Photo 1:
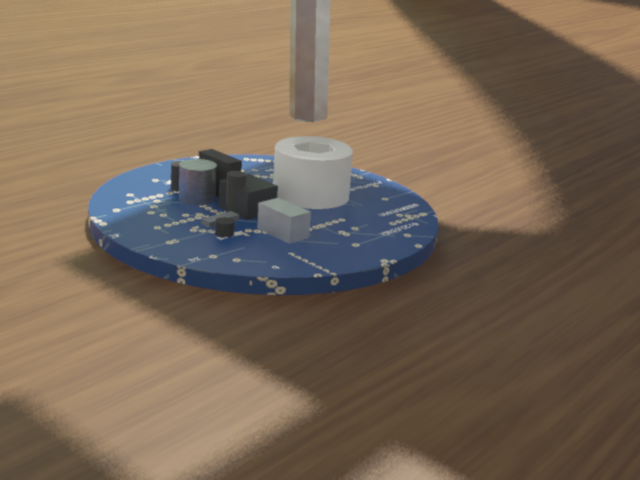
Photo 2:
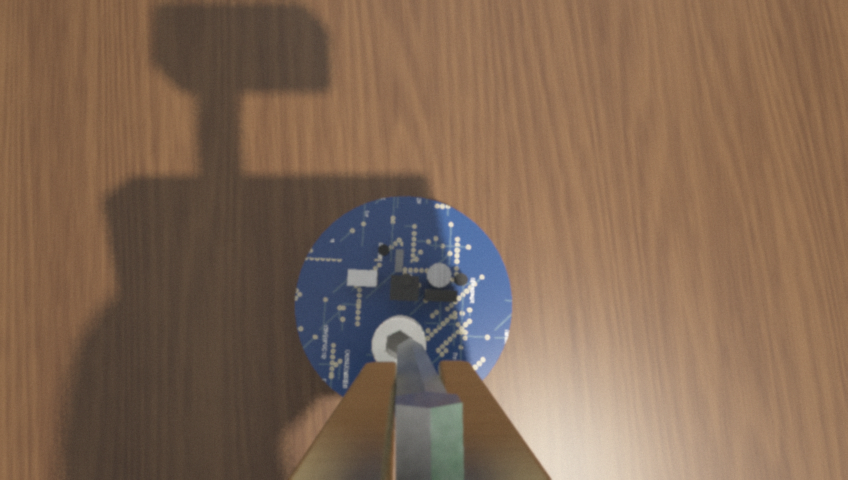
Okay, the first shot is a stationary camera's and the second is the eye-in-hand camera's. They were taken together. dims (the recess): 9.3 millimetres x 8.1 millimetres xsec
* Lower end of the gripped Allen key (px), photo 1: (308,118)
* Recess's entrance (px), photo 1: (314,146)
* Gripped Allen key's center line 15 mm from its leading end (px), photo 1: (309,49)
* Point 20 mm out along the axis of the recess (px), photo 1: (320,55)
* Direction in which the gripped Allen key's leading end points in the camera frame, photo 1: [-0.02, 0.93, 0.36]
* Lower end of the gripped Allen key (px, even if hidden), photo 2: (409,352)
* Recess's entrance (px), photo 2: (398,345)
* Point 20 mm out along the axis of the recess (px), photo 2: (395,355)
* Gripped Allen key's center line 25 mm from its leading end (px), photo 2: (412,364)
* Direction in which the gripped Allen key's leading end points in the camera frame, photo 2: [-0.06, 0.13, 0.99]
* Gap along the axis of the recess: 5.4 mm
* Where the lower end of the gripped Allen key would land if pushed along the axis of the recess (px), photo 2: (410,349)
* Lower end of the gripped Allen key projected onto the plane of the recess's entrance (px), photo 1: (306,141)
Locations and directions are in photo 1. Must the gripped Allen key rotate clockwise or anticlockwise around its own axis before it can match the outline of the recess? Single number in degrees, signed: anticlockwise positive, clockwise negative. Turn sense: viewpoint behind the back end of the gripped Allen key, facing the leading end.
-3
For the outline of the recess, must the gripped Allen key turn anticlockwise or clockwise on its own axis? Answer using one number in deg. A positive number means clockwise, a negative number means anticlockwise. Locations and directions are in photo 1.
3
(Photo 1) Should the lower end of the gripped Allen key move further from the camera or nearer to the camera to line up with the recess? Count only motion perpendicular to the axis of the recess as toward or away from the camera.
Nearer
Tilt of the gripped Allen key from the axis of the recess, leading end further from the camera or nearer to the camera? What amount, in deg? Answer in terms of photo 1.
1 degree nearer
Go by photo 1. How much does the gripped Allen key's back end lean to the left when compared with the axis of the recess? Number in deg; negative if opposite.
3
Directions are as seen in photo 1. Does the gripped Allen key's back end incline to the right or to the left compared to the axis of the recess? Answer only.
Left
